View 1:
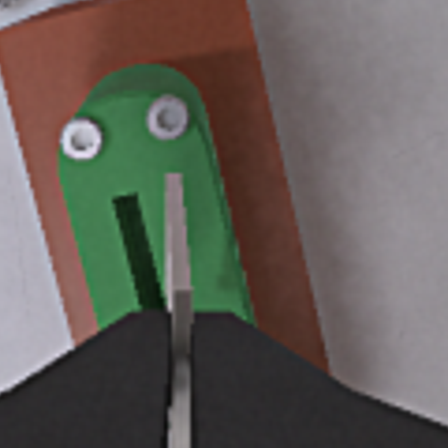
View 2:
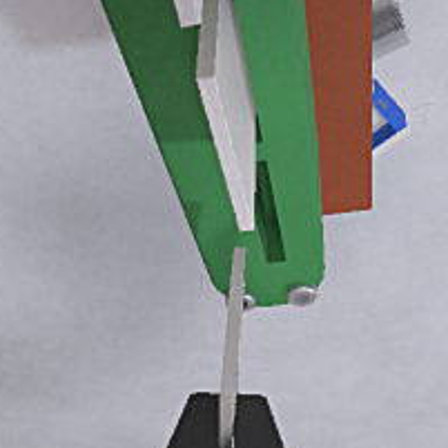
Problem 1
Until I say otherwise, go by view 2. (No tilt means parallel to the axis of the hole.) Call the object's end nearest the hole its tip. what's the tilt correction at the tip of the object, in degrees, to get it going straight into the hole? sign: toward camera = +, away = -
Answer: +11.4°

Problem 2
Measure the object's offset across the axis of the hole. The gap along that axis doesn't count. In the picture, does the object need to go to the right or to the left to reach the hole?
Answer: It needs to go to the right.

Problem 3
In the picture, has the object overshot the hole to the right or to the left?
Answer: It has overshot to the left.

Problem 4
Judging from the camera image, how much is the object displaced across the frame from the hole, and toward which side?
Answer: 5.2 mm toward the left

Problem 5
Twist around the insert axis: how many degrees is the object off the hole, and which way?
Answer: 13.5°, clockwise

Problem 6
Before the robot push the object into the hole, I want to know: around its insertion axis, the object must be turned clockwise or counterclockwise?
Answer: Counterclockwise

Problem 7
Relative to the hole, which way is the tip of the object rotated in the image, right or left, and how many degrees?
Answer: Right, 1.8 degrees

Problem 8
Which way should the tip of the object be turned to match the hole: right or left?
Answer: Left

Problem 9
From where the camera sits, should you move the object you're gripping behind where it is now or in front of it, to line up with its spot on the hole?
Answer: In front

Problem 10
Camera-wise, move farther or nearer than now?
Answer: Nearer
